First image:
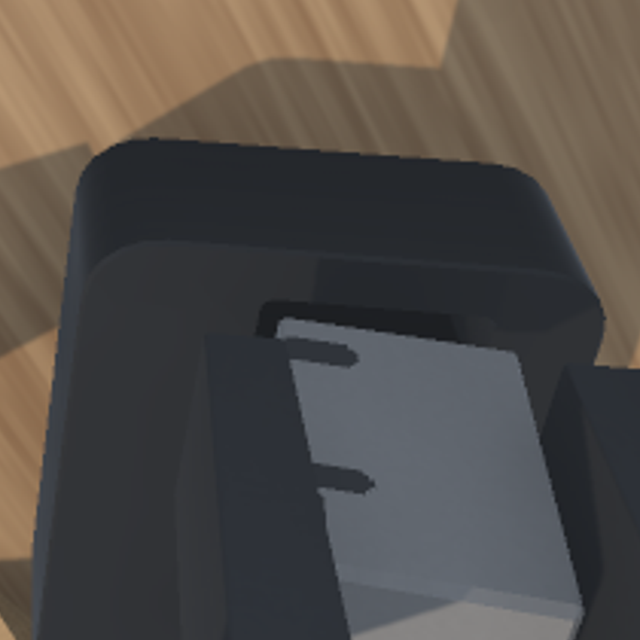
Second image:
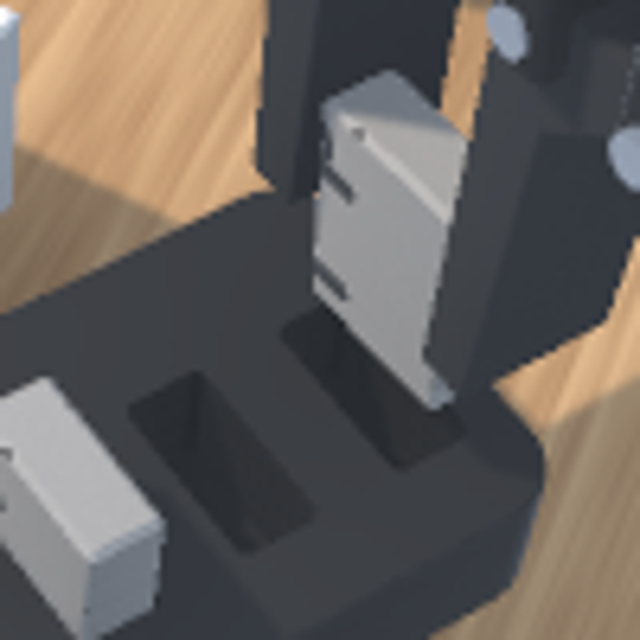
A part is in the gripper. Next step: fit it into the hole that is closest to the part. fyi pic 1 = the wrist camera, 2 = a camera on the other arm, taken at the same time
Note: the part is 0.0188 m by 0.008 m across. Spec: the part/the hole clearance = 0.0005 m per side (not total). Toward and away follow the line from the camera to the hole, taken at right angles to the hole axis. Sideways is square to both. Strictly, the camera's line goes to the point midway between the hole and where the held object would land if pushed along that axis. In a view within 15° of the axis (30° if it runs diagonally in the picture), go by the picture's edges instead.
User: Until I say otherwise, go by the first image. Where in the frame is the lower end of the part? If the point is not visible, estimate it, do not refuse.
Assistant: (387, 365)
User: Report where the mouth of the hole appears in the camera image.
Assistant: (369, 348)
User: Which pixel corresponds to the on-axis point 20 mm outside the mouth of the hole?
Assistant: (424, 538)
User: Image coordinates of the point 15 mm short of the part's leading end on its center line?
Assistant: (410, 509)
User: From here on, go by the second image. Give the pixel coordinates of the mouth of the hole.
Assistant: (372, 381)
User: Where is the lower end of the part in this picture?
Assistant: (403, 335)
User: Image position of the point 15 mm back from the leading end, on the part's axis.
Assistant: (413, 222)
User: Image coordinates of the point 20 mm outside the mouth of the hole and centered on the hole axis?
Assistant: (399, 247)
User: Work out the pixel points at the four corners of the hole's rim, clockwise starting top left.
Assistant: (273, 330), (348, 291), (473, 433), (397, 475)
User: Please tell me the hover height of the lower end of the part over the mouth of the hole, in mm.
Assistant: 5
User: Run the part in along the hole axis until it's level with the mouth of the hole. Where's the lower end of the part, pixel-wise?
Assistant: (396, 367)
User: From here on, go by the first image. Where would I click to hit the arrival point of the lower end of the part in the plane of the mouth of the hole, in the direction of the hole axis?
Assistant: (374, 322)
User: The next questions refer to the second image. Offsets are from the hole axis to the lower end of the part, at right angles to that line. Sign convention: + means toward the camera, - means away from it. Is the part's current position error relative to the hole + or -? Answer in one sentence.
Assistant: The error is -.
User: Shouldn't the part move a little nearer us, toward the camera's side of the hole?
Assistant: Yes
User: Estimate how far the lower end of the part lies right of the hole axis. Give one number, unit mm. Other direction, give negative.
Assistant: 2
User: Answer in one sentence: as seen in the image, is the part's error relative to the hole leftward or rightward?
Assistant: Its error is rightward.
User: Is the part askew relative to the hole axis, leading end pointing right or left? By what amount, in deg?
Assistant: 4° right
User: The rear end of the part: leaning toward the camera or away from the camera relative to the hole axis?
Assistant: away
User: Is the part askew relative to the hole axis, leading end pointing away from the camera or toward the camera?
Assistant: toward
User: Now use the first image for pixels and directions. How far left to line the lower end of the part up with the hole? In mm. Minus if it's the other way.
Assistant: 1
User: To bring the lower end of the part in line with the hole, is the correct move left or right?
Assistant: left
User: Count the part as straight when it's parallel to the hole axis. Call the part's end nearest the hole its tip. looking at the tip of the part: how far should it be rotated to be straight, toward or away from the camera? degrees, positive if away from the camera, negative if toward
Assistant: -2°
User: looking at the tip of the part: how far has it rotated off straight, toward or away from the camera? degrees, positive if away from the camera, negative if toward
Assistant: +2°
